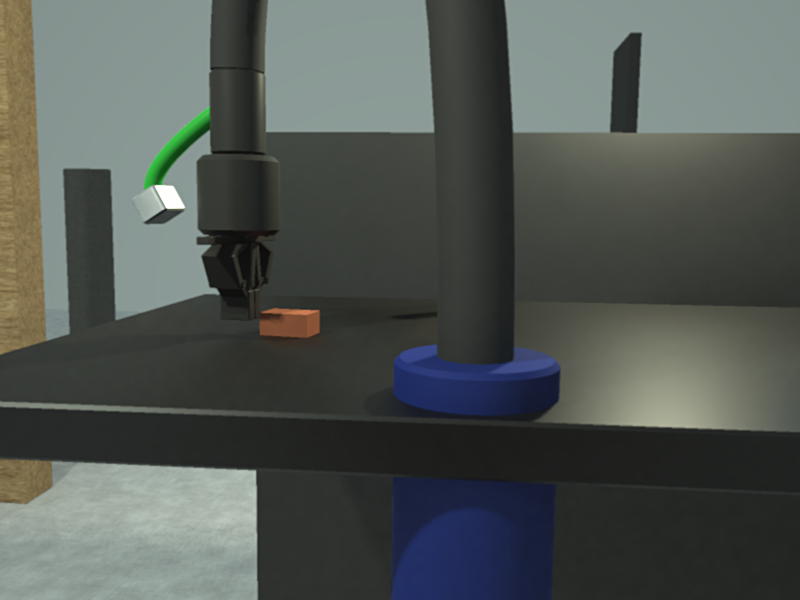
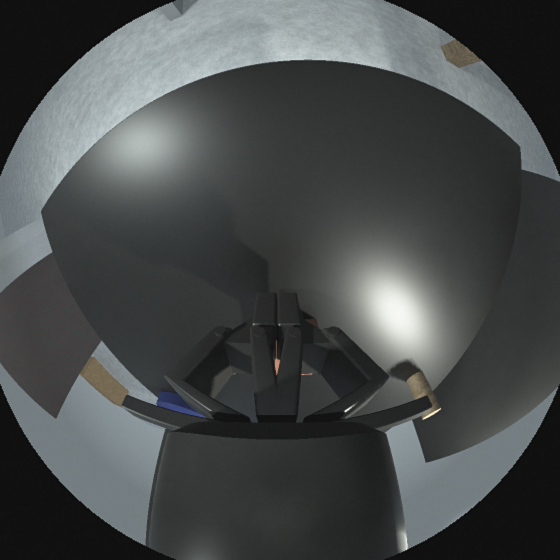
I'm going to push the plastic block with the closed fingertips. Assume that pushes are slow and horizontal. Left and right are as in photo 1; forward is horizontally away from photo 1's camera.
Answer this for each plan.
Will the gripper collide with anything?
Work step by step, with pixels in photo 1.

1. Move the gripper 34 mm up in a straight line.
Path of the gripper's tip: (240, 318) to (240, 276)
Height above the table: 12 mm to 46 mm
Nothing is in the way.
Answer: No.
